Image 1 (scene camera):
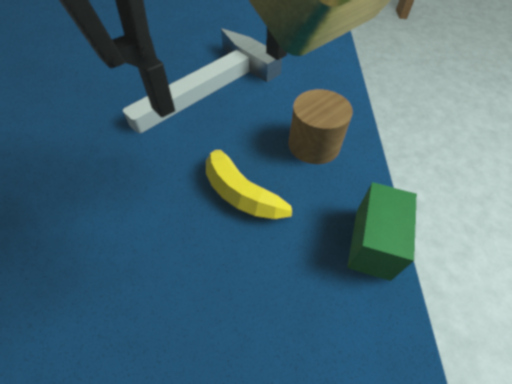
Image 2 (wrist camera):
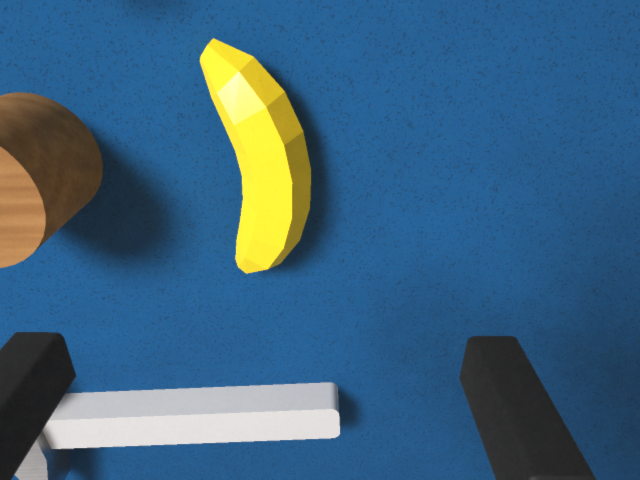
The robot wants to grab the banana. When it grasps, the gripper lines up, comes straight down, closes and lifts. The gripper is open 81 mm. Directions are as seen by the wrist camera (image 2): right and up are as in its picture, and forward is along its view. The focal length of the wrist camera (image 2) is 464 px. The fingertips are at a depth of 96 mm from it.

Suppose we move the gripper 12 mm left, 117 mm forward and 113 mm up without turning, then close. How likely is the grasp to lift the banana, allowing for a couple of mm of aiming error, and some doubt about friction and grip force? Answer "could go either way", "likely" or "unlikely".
unlikely

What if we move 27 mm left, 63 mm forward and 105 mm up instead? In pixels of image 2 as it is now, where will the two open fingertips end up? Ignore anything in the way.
(91, 1) and (328, 4)

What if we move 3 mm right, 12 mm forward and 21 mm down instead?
(111, 434) and (458, 436)
